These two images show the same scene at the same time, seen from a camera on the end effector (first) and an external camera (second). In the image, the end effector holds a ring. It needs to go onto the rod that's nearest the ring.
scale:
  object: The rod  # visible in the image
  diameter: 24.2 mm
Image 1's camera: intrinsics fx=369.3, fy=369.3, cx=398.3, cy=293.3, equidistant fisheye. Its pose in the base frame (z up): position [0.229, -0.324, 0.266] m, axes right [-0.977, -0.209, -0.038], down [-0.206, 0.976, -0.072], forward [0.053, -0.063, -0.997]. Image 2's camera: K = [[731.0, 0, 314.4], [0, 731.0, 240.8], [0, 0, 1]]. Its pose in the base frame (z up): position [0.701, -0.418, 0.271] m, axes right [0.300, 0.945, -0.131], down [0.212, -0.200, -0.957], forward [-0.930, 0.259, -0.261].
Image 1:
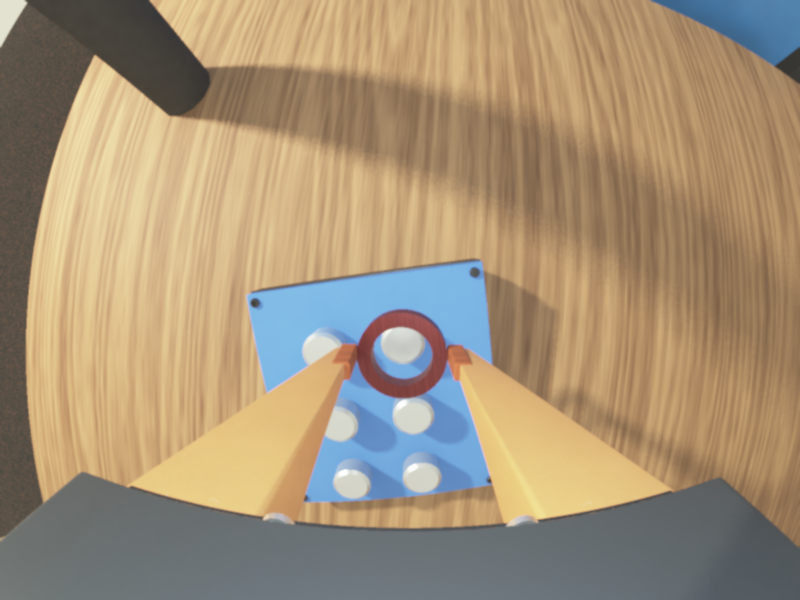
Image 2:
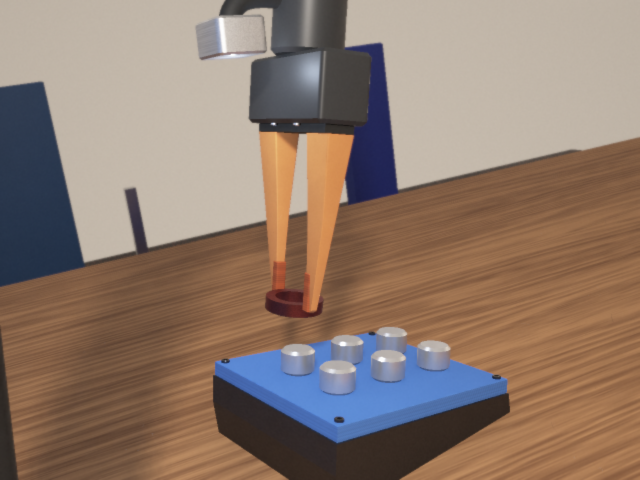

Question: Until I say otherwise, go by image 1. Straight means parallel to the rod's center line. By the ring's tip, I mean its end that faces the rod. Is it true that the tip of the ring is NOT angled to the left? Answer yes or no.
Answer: yes

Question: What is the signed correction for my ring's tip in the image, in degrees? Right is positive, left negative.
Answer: -4°

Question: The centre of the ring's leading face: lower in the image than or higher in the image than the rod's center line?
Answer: higher

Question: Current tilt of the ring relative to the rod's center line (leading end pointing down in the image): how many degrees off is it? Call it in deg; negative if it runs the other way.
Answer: -2
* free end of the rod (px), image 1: (403, 344)
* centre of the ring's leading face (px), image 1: (403, 351)
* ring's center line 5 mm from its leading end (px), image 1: (402, 354)
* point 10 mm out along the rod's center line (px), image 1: (403, 349)
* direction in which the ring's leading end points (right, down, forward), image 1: [0.09, -0.15, 0.98]
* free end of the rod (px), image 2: (298, 348)
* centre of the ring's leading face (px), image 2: (293, 309)
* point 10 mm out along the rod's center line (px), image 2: (298, 334)
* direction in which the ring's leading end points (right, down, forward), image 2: [-0.09, 0.98, 0.20]
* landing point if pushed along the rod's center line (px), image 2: (292, 348)
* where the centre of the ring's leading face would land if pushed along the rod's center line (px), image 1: (403, 336)
